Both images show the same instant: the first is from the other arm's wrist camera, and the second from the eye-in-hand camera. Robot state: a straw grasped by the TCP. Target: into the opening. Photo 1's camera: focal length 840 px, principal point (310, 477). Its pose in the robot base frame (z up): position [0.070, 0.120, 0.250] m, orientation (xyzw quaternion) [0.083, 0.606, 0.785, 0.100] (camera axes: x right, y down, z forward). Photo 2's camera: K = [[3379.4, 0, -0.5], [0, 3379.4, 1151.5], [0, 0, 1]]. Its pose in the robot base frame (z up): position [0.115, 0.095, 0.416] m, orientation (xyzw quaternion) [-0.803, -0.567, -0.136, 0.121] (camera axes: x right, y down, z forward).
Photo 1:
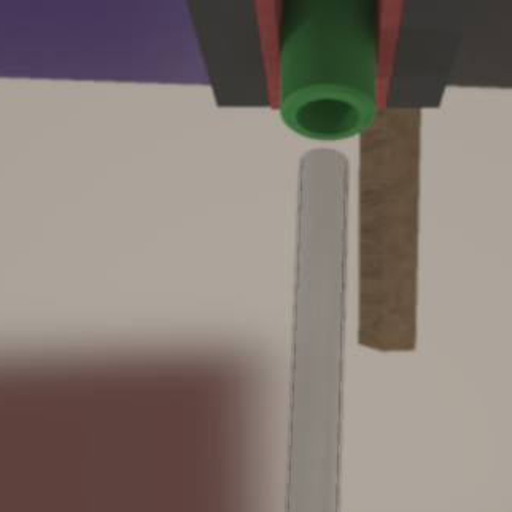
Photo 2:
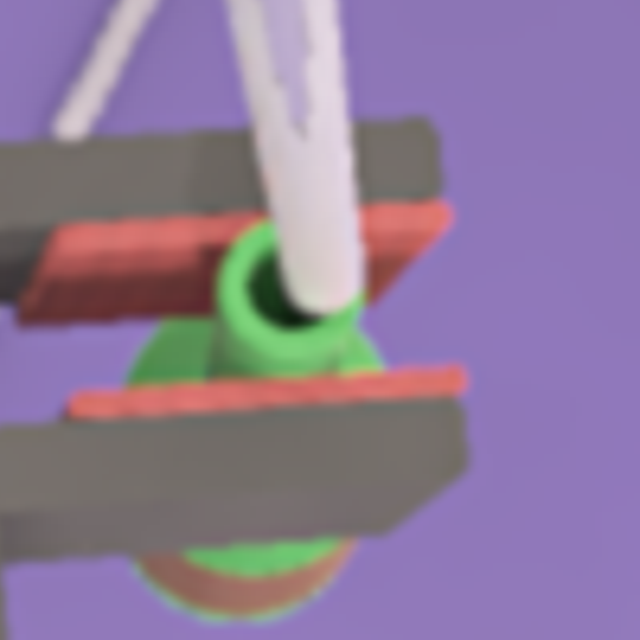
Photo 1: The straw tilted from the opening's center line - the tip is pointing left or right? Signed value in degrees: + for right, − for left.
1
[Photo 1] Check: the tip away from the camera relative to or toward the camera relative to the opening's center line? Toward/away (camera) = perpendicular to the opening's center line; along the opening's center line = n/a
Away
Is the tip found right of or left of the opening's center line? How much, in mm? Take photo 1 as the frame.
0 mm
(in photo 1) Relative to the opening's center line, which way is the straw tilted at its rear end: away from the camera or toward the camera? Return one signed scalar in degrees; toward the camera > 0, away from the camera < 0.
6
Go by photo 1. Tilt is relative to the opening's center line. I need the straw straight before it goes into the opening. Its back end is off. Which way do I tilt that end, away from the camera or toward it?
Away from the camera.
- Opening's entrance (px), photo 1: (327, 117)
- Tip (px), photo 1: (323, 163)
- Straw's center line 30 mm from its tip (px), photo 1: (313, 493)
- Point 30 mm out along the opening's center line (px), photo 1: (323, 456)
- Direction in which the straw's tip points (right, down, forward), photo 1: [0.03, -0.97, 0.24]
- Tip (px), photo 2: (323, 273)
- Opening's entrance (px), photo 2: (292, 285)
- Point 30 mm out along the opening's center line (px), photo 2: (329, 139)
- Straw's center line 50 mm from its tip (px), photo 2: (284, 22)
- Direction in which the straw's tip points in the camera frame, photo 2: [0.13, -0.04, 0.99]
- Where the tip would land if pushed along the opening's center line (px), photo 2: (319, 287)
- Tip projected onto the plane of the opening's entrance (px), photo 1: (324, 127)
